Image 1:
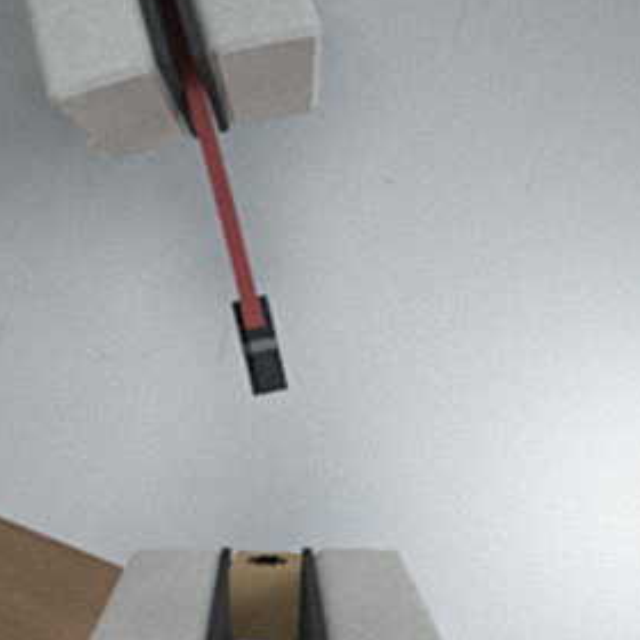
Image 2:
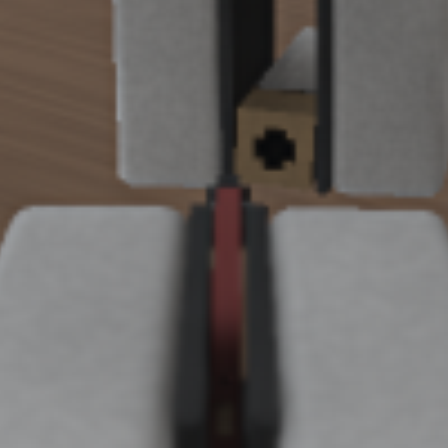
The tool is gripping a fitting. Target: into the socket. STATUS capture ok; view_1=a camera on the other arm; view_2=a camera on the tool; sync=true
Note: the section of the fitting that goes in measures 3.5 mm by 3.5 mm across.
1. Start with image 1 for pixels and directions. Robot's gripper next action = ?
Swing the fitting's rear end 12 deg right, pivoting on its tip. Roll it 4 deg clockwise, as seen from its rear end. Move the fitting 1.3 mm away from the camera. Then guide it straight in.
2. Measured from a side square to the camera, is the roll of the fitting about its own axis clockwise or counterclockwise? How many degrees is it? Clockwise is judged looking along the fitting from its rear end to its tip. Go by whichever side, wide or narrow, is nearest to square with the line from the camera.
Unclear from this view: probably between 19 deg clockwise and 11 deg counterclockwise. I'd look again from closer, or from another side.
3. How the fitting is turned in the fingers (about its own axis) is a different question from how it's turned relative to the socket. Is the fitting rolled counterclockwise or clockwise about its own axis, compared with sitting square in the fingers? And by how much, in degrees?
Unclear from this view: probably between 14 deg clockwise and 14 deg counterclockwise. I'd look again from closer, or from another side.
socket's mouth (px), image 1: x=267, y=560
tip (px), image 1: x=271, y=393
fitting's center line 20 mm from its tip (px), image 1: x=223, y=197
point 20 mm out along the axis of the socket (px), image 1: x=266, y=364
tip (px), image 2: x=229, y=195
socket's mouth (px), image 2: x=274, y=149
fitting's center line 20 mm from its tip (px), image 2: x=228, y=295
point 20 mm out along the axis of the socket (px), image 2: x=226, y=222
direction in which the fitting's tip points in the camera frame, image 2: [0.07, -0.47, 0.88]
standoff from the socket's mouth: 17.2 mm
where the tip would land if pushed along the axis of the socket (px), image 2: x=270, y=135
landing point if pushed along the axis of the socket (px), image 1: x=270, y=563
